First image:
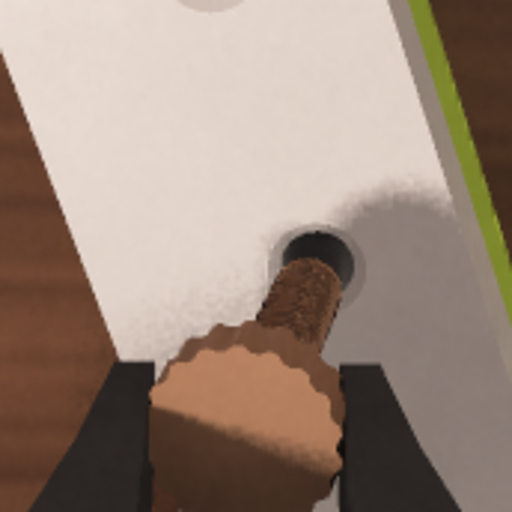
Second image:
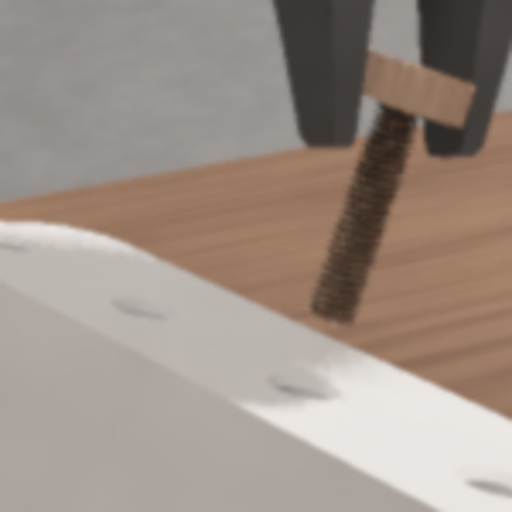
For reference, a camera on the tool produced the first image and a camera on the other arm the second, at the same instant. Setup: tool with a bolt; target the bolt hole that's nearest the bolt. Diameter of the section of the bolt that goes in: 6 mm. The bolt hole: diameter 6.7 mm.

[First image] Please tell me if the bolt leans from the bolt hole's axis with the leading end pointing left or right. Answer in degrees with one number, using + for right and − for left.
+7
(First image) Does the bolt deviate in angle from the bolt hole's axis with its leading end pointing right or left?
right
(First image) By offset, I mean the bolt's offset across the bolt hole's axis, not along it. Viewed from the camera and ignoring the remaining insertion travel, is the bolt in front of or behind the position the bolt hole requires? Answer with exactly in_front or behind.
in_front
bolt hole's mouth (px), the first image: (316, 270)
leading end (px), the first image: (308, 289)
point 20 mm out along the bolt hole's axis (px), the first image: (308, 356)
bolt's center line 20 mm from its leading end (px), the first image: (267, 382)
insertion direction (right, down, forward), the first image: [0.08, -0.31, 0.95]
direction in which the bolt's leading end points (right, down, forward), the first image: [0.20, -0.30, 0.93]
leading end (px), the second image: (329, 319)
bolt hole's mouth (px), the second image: (304, 387)
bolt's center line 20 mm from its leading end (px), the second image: (385, 154)
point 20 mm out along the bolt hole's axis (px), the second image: (341, 222)
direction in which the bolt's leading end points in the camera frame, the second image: [-0.33, 0.94, 0.13]
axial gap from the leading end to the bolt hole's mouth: 8.9 mm
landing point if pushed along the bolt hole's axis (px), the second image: (312, 391)
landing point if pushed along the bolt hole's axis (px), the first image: (312, 254)
